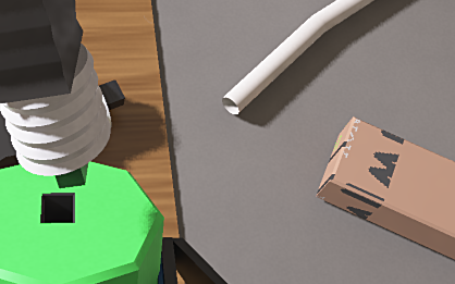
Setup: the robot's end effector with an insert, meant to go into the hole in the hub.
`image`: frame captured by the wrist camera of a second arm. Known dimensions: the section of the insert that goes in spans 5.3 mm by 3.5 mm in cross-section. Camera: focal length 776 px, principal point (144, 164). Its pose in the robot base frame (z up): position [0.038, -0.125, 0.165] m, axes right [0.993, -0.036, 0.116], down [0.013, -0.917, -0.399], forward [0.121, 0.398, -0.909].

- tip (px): (74, 174)
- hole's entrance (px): (57, 207)
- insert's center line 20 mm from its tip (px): (32, 36)
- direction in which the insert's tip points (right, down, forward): [0.19, 0.79, 0.58]
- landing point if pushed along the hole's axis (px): (74, 228)

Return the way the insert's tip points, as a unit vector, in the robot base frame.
[0.26, -0.50, -0.82]

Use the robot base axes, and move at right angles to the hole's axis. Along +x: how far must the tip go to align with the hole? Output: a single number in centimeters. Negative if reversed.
-0.2

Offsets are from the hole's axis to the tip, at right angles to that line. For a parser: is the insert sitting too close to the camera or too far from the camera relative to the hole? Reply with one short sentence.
It is too close to the camera.

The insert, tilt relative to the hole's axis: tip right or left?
right

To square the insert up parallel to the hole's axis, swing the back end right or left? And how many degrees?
right, 13 degrees

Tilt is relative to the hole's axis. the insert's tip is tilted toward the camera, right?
yes

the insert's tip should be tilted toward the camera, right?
no

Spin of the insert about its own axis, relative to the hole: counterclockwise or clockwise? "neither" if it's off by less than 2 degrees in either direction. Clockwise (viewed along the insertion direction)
clockwise

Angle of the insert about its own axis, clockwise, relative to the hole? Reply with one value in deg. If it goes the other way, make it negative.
6

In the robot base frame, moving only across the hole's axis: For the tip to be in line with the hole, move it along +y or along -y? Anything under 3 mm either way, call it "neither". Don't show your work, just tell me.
+y

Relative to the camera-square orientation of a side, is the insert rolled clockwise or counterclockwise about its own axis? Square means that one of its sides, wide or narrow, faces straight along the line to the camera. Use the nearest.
clockwise
